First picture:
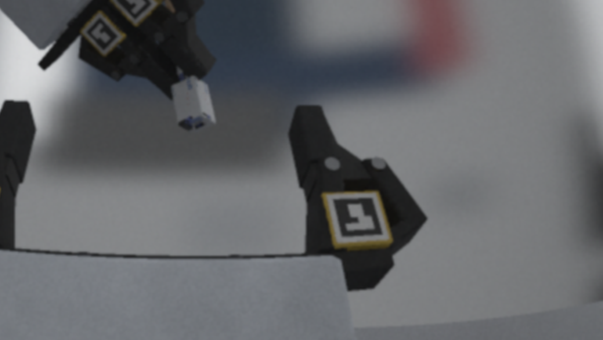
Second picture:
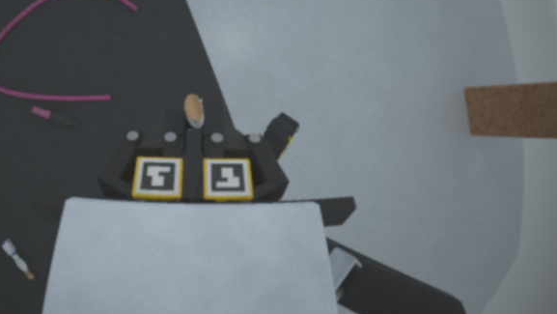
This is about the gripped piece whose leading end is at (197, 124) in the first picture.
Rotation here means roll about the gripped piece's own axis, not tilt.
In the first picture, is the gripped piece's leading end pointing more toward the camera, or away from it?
toward
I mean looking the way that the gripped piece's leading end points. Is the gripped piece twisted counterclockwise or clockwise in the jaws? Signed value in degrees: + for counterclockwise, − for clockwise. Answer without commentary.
17
